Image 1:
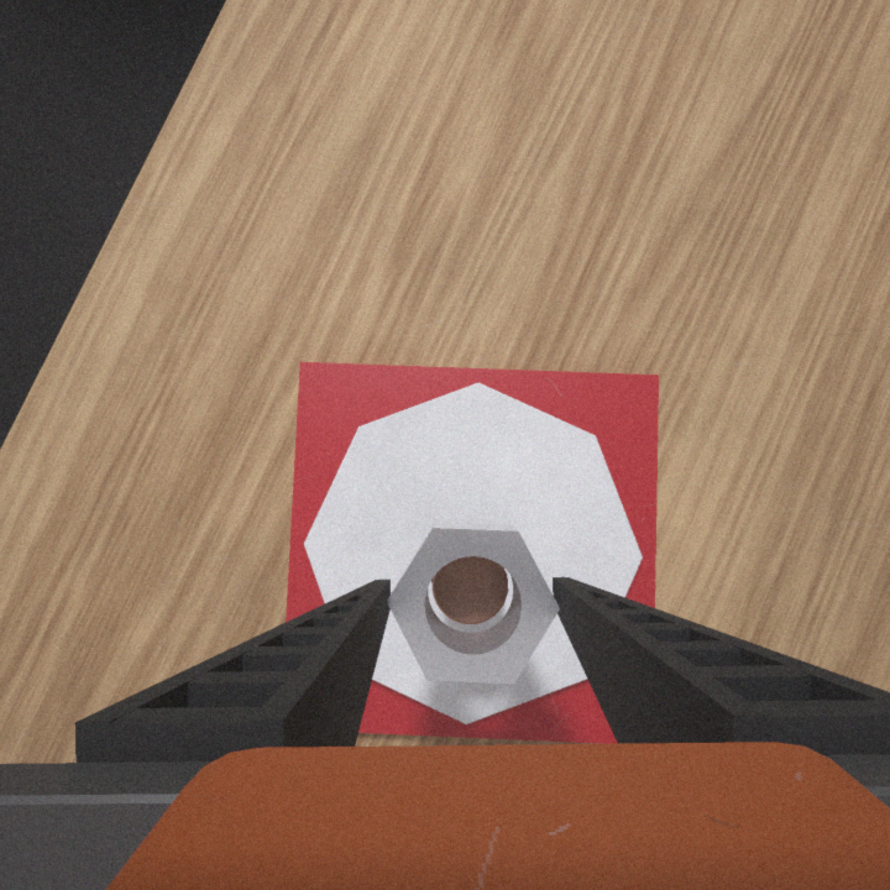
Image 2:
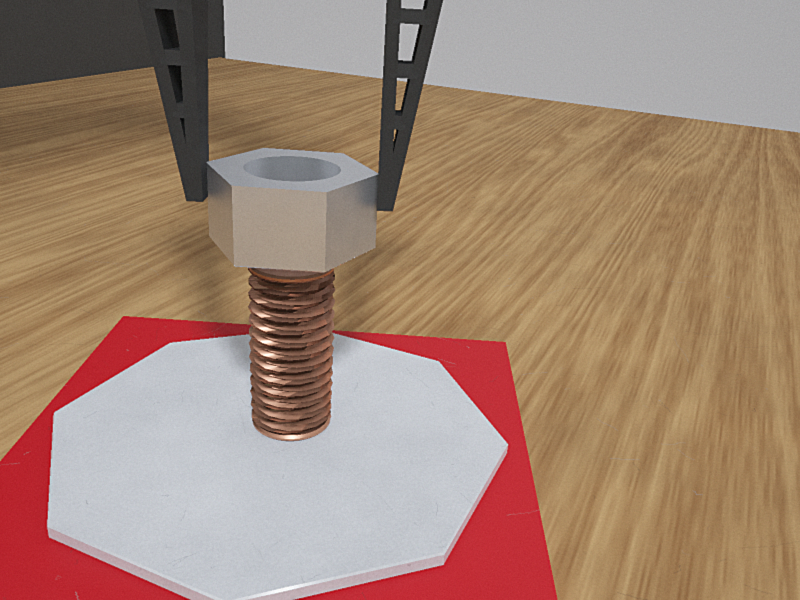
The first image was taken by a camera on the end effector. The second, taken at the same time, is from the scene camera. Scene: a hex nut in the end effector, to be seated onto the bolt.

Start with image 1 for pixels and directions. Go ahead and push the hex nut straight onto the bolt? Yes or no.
Yes. It's lined up and straight, so slide it straight on.
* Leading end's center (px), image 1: (470, 589)
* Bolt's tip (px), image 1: (470, 586)
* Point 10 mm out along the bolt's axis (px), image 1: (471, 592)
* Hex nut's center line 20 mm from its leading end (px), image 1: (473, 604)
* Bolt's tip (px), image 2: (291, 260)
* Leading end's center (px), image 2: (292, 243)
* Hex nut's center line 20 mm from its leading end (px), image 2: (292, 169)
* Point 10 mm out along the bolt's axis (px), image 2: (291, 225)
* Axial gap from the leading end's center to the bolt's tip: 5.1 mm
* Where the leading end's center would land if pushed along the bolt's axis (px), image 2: (292, 260)
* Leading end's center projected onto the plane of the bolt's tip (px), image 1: (469, 586)

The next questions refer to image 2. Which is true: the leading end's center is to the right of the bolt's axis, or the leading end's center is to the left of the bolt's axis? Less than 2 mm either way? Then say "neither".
neither

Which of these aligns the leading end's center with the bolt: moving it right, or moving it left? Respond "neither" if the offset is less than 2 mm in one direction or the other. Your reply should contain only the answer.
neither
